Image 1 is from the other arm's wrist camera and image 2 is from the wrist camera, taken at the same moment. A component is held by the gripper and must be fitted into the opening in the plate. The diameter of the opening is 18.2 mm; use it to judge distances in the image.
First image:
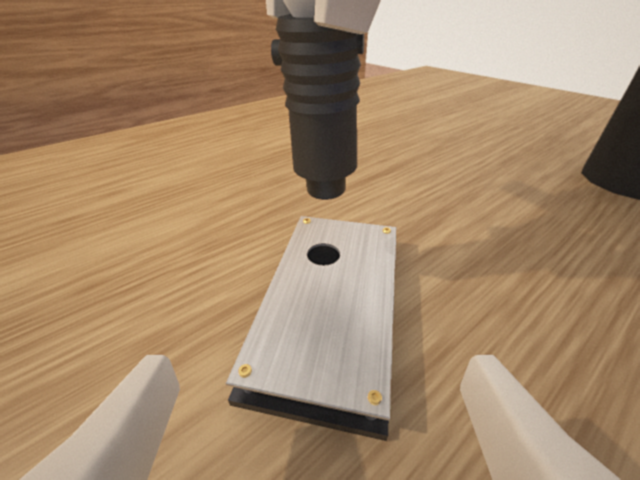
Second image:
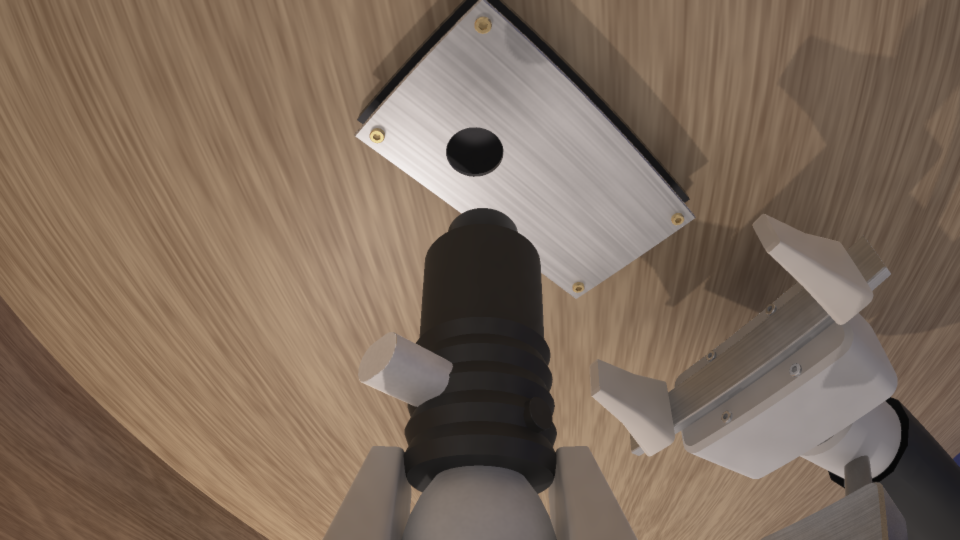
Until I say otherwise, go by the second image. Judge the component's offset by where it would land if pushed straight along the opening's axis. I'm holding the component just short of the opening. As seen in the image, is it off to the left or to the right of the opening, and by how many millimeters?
To the right, 2 mm
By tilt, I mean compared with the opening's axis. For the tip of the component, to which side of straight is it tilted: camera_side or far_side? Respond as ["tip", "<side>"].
["tip", "camera_side"]
